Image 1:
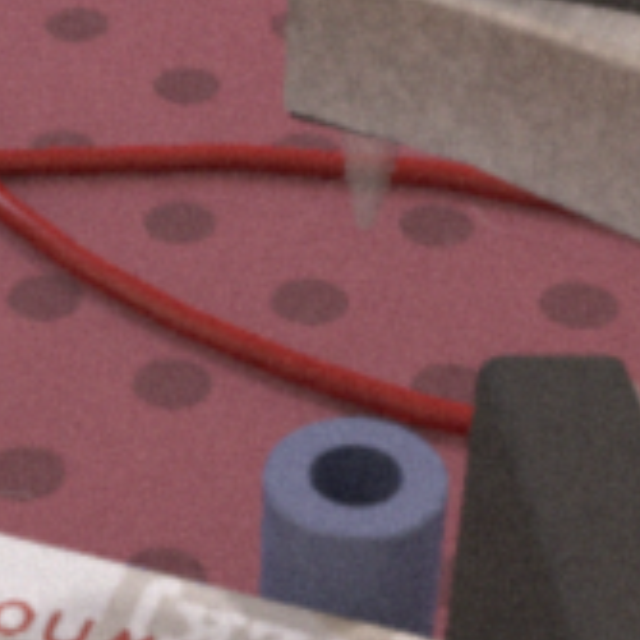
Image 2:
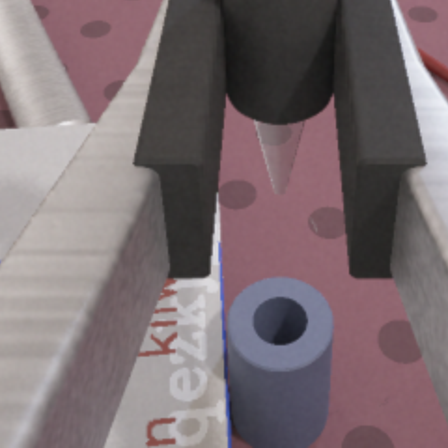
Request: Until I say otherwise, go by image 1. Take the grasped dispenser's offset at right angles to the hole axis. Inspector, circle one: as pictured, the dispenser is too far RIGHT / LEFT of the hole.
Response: Left
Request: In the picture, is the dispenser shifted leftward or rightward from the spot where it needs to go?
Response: It's shifted leftward.
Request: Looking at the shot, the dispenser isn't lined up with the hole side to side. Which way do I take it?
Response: Right
